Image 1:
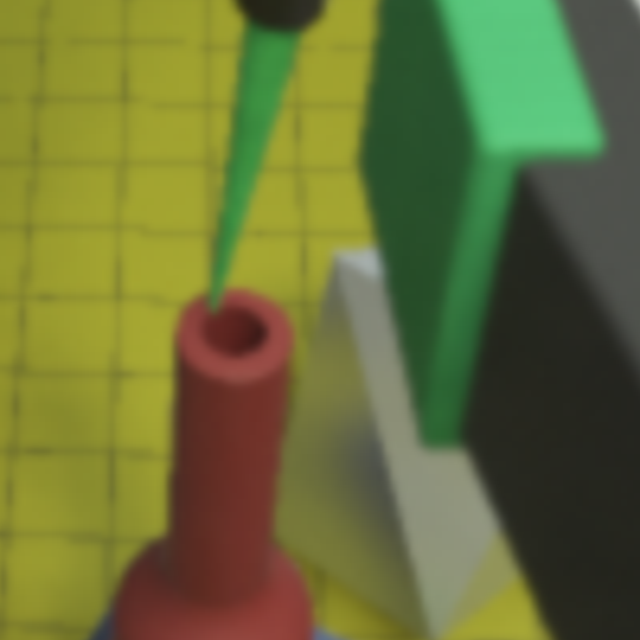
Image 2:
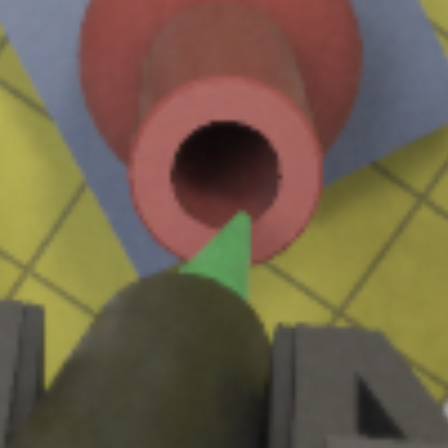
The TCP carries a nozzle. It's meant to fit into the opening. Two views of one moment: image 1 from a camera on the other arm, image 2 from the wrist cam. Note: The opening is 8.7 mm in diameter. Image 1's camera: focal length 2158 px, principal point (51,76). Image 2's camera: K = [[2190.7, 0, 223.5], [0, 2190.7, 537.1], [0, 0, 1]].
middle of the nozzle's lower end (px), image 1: (213,305)
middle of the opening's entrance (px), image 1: (234,330)
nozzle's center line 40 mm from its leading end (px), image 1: (261,83)
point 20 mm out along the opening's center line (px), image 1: (242,226)
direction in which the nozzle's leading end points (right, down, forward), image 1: [-0.09, 0.72, 0.69]
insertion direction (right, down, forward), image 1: [0.01, 0.72, 0.69]
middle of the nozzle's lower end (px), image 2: (241,222)
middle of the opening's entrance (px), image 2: (225,175)
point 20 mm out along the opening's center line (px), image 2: (228,227)
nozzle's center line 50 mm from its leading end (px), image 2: (182,356)
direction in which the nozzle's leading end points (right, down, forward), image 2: [0.07, -0.29, 0.95]
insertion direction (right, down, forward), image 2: [-0.01, -0.34, 0.94]
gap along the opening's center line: 2.7 mm
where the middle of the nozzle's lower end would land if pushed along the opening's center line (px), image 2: (241,215)
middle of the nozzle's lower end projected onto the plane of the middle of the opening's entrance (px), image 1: (212,318)
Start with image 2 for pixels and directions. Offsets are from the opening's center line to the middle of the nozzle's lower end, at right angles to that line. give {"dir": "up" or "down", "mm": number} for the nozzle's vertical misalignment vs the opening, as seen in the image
{"dir": "down", "mm": 3.2}
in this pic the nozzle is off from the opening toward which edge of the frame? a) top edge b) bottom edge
b
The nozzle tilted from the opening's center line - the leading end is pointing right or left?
right
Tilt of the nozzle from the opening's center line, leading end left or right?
right
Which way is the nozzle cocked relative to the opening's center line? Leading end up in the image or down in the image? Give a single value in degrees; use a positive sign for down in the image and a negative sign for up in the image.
+3.0
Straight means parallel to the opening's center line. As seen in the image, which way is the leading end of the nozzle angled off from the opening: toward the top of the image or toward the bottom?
bottom
